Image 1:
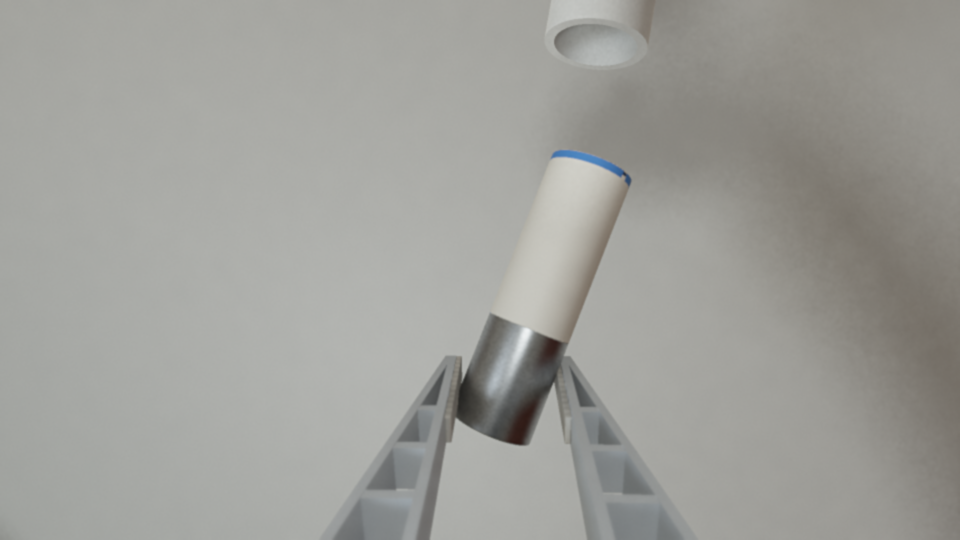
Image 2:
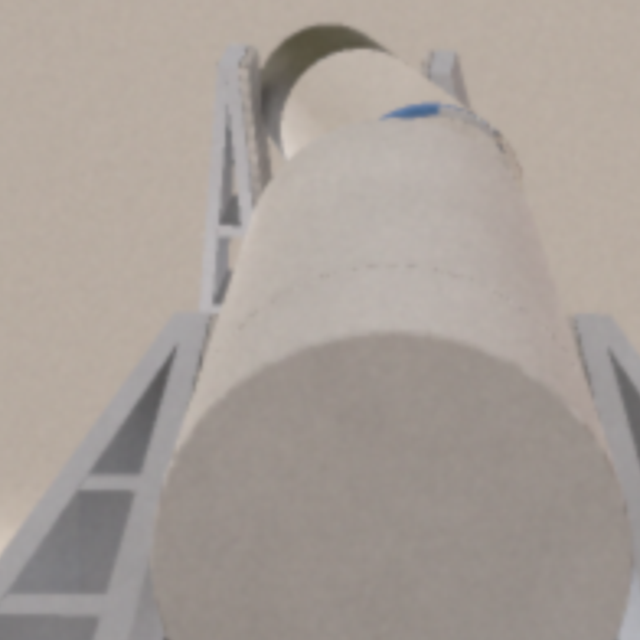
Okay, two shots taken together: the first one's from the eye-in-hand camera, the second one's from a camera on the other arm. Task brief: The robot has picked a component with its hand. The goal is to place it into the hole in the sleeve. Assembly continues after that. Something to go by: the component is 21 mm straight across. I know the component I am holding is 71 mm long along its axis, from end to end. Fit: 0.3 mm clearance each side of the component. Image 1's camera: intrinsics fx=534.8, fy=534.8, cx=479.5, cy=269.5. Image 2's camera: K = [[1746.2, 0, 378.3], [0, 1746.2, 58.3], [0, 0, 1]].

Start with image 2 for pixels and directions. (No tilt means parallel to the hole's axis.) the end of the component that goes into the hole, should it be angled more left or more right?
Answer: left
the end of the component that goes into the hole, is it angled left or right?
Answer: right
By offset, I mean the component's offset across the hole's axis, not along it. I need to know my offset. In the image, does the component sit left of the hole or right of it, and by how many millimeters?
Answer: Right of it, 4 mm
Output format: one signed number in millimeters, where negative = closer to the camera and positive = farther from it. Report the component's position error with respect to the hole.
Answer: 2
